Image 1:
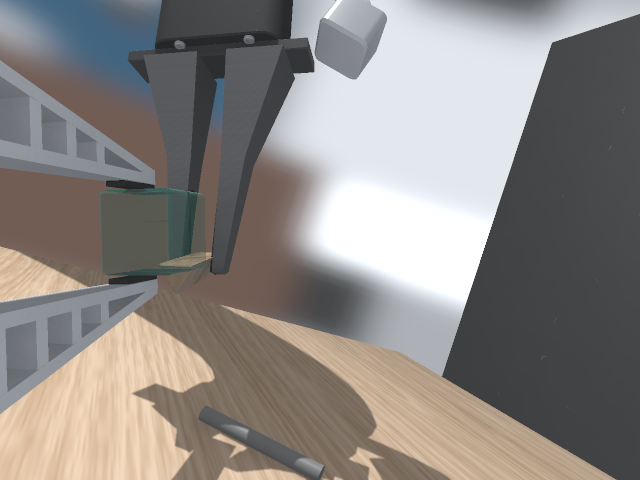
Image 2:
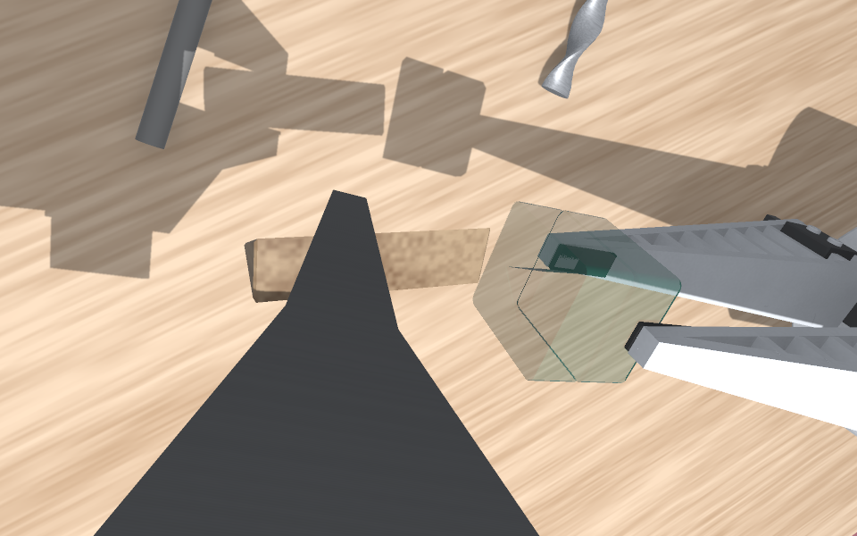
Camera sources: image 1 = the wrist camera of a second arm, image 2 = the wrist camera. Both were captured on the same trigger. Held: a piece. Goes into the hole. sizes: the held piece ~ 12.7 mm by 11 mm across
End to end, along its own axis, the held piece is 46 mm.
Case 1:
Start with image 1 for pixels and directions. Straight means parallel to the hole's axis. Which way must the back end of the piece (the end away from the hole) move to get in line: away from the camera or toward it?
Toward it

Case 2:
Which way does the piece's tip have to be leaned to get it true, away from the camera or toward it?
Away

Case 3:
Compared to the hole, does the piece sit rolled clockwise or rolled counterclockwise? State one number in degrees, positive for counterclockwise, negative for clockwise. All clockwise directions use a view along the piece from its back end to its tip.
3.1

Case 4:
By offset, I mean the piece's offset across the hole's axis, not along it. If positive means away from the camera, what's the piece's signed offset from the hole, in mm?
+2 mm

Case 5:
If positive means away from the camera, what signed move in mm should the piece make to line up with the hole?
-2 mm

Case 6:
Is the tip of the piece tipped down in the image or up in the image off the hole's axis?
Down

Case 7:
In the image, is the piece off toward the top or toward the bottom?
Bottom

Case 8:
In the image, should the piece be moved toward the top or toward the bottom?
Top
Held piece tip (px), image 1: (175, 274)
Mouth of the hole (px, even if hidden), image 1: (173, 231)
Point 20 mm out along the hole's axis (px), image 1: (199, 231)
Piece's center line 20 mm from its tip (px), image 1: (192, 267)
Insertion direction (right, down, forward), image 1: [-0.21, 0.03, -0.98]
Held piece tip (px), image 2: (477, 247)
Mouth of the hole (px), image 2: (522, 287)
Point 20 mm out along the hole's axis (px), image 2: (430, 276)
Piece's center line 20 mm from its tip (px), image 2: (388, 253)
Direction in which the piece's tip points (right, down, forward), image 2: [0.90, -0.07, 0.42]
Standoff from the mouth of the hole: 2 mm
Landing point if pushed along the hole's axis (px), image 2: (486, 248)
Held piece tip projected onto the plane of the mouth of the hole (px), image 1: (172, 275)

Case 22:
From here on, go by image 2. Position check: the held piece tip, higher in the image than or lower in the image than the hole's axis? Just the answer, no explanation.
Higher

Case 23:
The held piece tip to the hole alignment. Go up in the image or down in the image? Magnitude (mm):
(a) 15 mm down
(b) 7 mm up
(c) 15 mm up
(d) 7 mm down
d
